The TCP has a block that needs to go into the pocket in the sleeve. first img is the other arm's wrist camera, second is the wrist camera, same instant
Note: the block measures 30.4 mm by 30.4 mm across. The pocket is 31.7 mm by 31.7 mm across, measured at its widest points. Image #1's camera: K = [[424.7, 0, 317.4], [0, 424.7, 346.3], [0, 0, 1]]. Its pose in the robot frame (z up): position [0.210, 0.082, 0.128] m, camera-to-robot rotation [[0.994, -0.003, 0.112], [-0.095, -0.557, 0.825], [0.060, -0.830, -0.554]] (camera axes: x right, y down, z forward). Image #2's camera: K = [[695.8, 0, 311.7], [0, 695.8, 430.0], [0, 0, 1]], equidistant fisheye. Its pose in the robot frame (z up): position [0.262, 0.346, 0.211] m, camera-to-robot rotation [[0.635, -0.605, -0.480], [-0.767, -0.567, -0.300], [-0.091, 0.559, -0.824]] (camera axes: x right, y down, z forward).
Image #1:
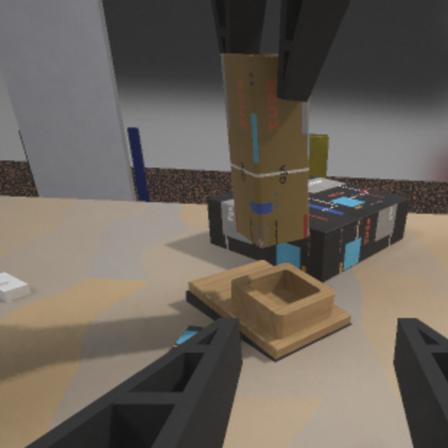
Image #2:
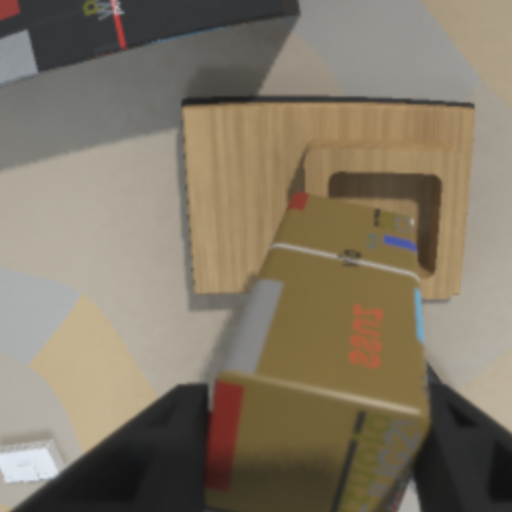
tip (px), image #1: [272, 234]
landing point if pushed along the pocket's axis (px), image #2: [338, 226]
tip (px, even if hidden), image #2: [341, 259]
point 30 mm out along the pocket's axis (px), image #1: [288, 237]
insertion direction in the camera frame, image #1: [-0.12, 0.79, 0.60]
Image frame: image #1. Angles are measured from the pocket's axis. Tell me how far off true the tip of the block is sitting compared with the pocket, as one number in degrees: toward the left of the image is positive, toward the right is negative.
-6°
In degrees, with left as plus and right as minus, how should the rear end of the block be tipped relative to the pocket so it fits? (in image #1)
-6°
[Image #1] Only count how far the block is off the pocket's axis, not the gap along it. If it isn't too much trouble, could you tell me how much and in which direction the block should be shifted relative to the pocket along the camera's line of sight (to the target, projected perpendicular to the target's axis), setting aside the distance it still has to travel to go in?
9.4 mm toward the camera
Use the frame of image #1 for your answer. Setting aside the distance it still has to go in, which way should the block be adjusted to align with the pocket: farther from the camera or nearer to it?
Nearer
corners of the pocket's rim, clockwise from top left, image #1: [245, 282], [286, 268], [322, 290], [281, 307]
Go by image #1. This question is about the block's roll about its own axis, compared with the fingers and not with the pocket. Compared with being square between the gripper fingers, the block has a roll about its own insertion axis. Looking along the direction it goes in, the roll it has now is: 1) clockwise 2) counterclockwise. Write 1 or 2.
1
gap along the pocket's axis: 27.0 mm
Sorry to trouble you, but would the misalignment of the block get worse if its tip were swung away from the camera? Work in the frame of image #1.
No
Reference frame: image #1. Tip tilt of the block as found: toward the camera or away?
As found, the tip is tilted 3° toward the camera.
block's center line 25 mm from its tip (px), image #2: [334, 303]
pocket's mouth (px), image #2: [383, 226]
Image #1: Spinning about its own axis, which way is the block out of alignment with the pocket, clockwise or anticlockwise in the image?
It's out clockwise.
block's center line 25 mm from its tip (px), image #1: [270, 187]
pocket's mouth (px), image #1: [284, 286]
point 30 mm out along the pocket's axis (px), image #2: [395, 262]
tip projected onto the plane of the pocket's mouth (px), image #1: [269, 277]
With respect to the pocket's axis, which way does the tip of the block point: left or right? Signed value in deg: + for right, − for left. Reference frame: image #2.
+6
